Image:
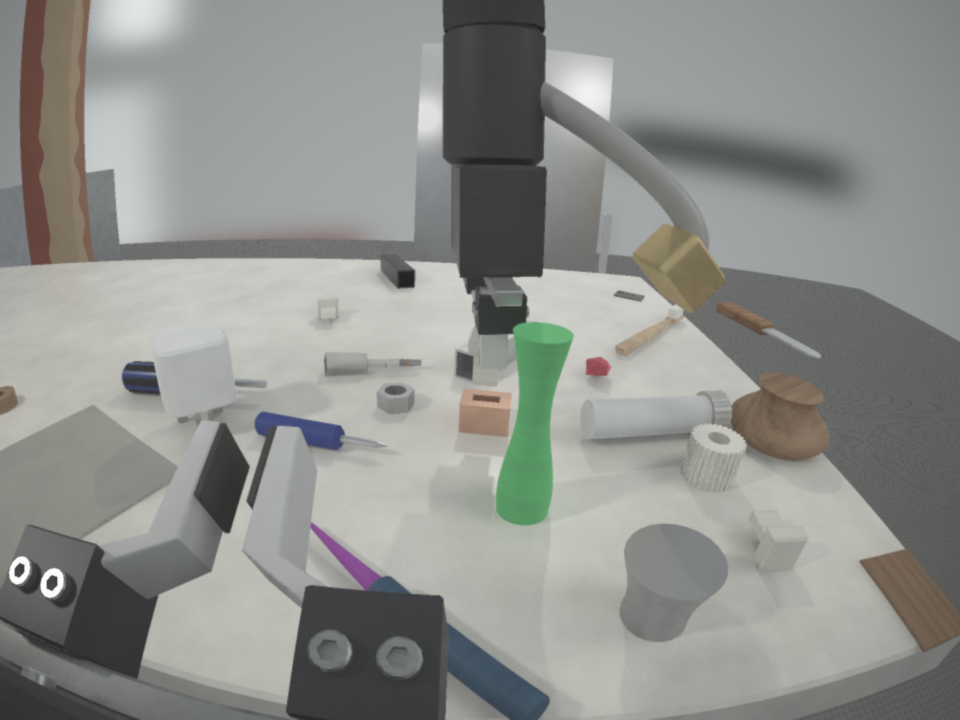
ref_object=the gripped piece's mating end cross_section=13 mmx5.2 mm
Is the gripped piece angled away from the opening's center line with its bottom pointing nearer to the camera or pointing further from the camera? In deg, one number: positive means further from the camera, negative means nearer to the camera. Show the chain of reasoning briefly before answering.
If it were straight, the gripped piece would be seen about 64° from end-on
It's seen about 64° from end-on
Its rear end leans 64 - 64 = 0°
Answer: 0
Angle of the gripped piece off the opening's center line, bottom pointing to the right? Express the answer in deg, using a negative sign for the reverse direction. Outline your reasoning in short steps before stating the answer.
Bottom at [484, 383]
10 mm back along its center line: [486, 366]
If it were straight, that would be at [486, 366]
The difference has a component of 0.0 px to the left
At about 1.93 px/mm, that's 0.0 / 1.93 = 0.0 mm
Its rear end leans asin(0.0 / 10) = 0° that way
Answer: 0
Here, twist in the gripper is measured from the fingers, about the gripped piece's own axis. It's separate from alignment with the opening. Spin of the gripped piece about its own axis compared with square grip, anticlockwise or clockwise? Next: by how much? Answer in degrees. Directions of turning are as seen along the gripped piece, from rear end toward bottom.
10° clockwise
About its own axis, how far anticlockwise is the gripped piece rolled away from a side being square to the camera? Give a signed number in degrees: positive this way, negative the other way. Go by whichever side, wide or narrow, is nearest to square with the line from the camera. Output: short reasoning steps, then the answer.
Across its bottom, its midline runs from [473, 382] to [496, 384]
Square to the camera, that would run from [473, 383] to [496, 384]
So it's rolled about 2° clockwise
Answer: -2
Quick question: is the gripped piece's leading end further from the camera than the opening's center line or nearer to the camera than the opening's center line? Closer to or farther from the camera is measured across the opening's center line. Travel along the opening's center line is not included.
nearer
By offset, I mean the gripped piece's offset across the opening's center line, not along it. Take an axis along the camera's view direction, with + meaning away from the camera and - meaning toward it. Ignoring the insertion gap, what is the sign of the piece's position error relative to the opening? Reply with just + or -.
-
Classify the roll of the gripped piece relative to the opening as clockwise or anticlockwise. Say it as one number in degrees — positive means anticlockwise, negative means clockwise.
1
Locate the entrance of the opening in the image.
[486, 398]
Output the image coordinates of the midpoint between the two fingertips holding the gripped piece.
[489, 356]
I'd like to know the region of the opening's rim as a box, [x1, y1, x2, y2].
[473, 394, 499, 402]
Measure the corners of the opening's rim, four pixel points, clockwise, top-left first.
[474, 394], [499, 397], [498, 402], [473, 399]
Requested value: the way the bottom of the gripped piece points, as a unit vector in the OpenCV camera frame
[-0.06, 0.92, 0.40]
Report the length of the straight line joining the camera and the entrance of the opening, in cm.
27.2 cm
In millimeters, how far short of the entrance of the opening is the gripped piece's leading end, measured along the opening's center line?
9.6 mm
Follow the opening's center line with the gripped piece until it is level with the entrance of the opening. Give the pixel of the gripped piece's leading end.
[483, 400]
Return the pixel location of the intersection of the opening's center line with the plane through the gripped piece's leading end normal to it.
[487, 382]
